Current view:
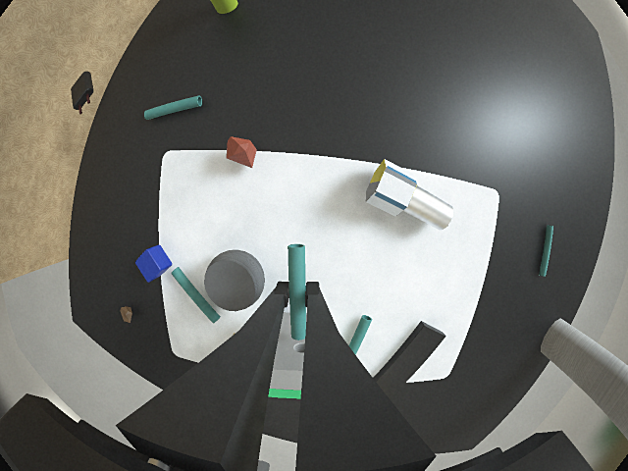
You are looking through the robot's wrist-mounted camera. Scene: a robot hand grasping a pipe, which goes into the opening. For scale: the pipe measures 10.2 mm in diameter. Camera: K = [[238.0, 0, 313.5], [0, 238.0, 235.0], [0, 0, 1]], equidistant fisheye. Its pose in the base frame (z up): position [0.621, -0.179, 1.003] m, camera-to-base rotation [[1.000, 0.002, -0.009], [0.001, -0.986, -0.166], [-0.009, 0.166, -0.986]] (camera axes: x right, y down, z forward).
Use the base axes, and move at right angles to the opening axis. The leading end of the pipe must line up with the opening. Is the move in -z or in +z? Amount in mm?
+z, 2.3 mm
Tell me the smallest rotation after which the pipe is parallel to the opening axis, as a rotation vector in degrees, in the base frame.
[-2, 0, 0]
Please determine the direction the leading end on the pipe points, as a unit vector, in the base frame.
[0.00, -1.00, -0.03]
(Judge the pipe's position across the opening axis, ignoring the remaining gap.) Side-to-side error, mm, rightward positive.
-2.1 mm
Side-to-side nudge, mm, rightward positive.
2.1 mm
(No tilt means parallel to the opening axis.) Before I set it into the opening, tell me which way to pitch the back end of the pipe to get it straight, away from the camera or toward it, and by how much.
Away from the camera by 1.8°
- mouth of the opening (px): (302, 347)
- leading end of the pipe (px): (298, 335)
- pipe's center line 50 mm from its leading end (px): (296, 266)
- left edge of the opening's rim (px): (294, 347)
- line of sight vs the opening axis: 53.5 degrees
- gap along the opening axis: 8.1 mm
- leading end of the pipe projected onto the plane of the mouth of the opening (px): (299, 345)
